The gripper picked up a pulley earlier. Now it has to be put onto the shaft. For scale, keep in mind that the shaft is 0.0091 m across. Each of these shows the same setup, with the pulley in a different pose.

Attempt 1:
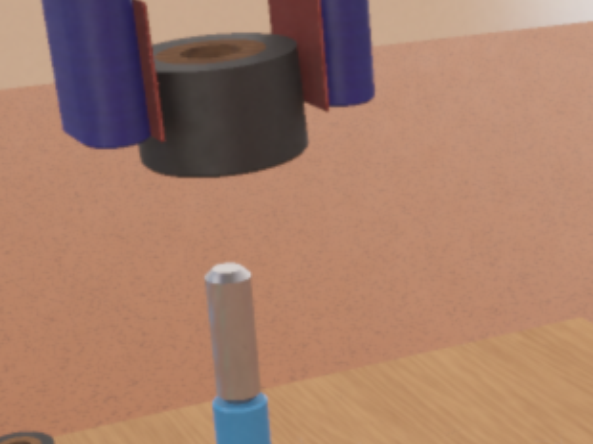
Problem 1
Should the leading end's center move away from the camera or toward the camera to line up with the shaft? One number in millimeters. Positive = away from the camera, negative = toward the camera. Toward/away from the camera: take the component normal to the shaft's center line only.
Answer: +0.8
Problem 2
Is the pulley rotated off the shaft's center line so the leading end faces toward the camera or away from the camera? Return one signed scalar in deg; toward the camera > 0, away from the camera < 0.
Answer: -1
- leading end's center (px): (226, 154)
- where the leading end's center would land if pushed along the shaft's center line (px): (236, 268)

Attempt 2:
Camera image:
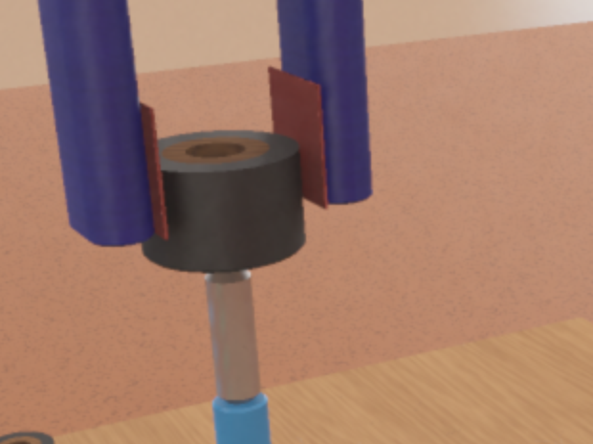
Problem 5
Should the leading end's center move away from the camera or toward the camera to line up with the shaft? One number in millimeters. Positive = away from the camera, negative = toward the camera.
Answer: 0.0
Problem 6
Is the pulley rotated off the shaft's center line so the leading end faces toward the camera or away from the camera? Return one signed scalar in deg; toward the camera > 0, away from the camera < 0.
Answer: 0
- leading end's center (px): (225, 247)
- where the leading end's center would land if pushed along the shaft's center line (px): (226, 268)

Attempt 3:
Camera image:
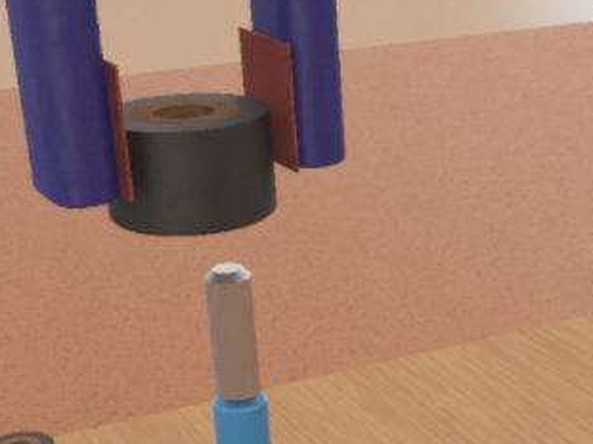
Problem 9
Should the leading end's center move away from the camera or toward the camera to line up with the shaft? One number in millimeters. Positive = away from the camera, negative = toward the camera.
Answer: +1.9
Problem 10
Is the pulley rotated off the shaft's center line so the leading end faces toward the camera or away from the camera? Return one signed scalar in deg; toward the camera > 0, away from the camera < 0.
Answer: 0
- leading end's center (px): (194, 212)
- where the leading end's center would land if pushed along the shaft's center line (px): (200, 273)

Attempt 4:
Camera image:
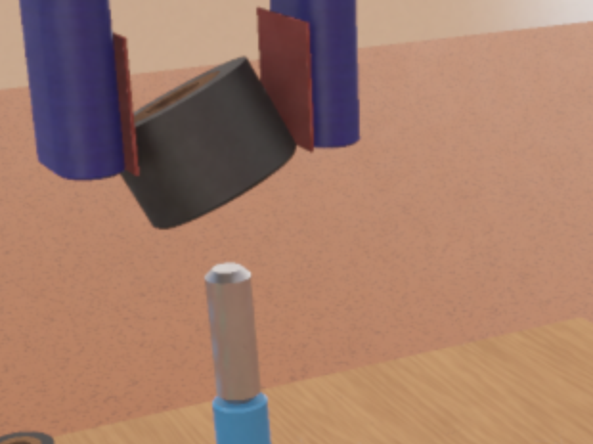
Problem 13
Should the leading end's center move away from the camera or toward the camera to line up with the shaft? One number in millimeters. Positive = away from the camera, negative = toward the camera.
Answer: +1.3
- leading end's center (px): (226, 188)
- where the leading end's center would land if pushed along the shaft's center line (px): (234, 269)

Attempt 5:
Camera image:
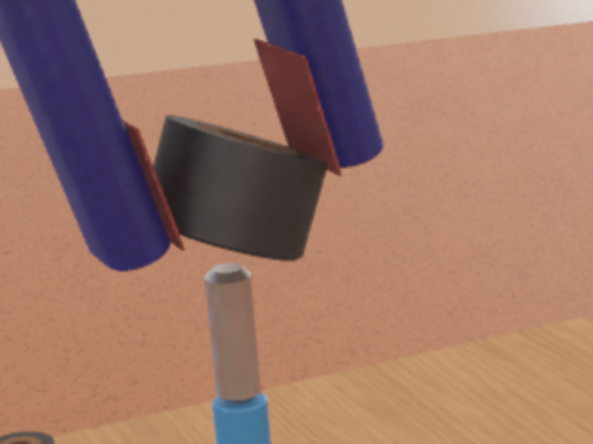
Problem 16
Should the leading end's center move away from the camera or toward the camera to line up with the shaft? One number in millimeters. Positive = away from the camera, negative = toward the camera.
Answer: +2.8
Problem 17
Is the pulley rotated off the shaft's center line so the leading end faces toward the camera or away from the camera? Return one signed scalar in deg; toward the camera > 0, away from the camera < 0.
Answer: +9
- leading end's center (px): (222, 237)
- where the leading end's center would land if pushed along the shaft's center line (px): (225, 272)

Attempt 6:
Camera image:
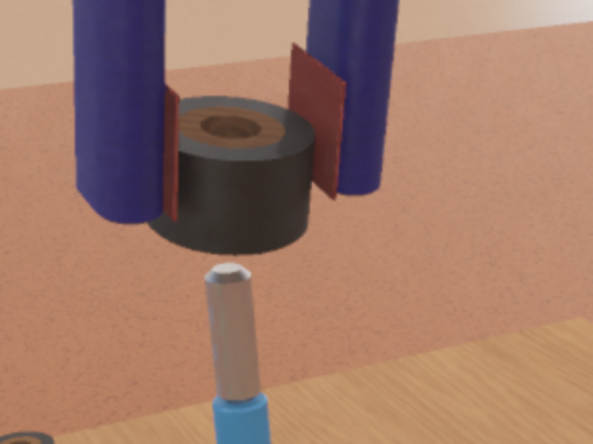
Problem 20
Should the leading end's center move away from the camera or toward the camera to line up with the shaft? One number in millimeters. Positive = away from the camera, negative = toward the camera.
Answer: -1.9
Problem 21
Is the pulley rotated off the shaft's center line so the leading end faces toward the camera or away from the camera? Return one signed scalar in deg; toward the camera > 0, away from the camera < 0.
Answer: -9
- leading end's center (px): (226, 220)
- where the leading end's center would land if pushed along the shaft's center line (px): (231, 264)

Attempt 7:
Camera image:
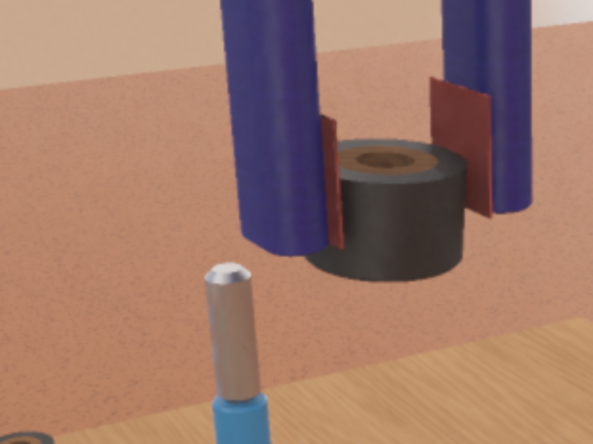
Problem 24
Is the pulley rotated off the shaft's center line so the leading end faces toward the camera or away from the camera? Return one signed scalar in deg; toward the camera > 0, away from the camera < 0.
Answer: -1
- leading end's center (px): (383, 256)
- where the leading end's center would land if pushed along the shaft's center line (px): (383, 263)

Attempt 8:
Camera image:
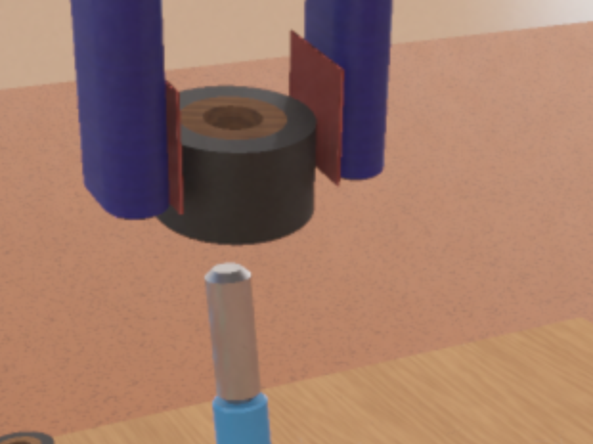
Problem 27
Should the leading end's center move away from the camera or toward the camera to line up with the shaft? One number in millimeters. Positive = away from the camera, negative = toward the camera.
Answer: -6.4
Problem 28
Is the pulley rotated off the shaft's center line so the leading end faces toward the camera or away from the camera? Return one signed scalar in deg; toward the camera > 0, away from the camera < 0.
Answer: -11
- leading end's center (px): (233, 209)
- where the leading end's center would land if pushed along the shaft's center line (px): (238, 257)
